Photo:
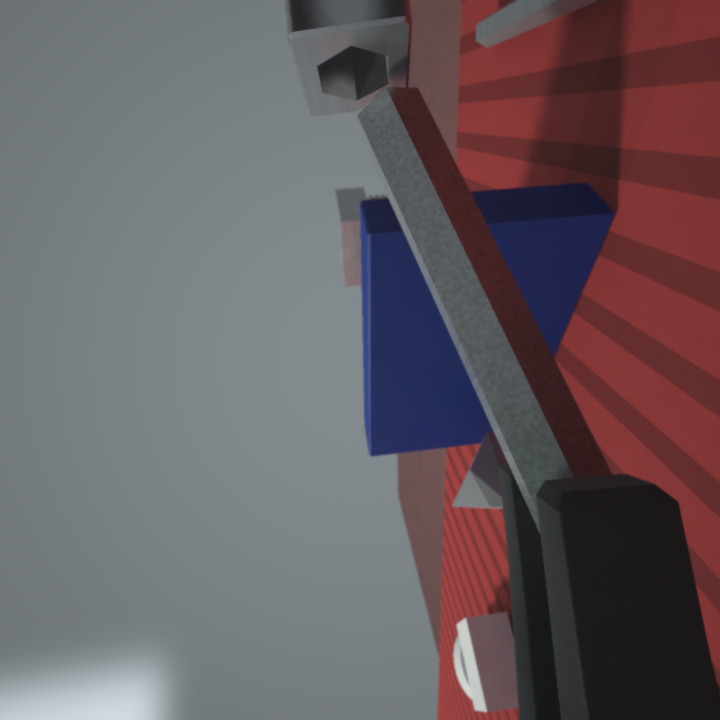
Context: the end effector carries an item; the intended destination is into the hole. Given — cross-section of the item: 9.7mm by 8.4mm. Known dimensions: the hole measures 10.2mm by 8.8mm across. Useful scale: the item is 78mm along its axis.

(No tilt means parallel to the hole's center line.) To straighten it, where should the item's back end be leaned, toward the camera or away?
It should be leaned away from the camera.

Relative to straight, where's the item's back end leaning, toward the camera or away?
It's leaning toward the camera.

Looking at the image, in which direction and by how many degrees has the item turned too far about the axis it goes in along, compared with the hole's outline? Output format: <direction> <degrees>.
counterclockwise 2.9

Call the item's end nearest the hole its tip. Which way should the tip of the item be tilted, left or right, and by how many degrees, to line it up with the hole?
Right, 16.1 degrees

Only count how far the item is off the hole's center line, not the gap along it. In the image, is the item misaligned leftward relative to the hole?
No

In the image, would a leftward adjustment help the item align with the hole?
Yes

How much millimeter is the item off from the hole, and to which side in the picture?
3.7 mm to the right

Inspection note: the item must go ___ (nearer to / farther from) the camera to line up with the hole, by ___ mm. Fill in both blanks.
Nearer to, 3.3 mm

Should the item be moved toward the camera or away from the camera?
toward the camera

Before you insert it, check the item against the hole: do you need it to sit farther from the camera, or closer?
Closer
